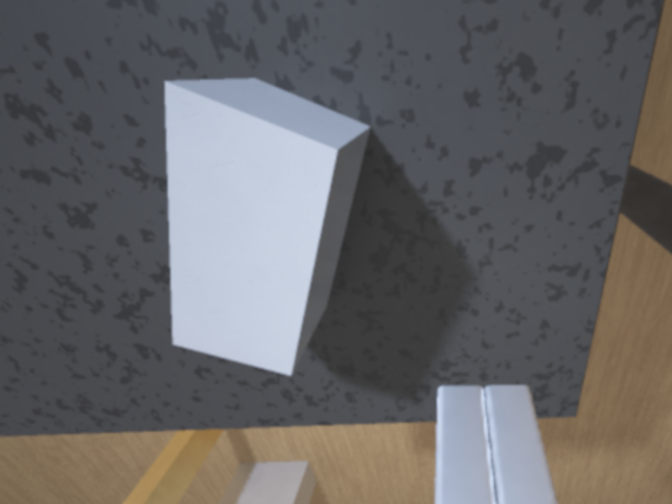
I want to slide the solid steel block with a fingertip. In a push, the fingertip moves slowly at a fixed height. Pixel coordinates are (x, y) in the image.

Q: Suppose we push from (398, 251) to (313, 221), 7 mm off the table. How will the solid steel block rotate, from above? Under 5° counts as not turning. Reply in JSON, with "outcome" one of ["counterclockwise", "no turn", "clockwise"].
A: {"outcome": "no turn"}
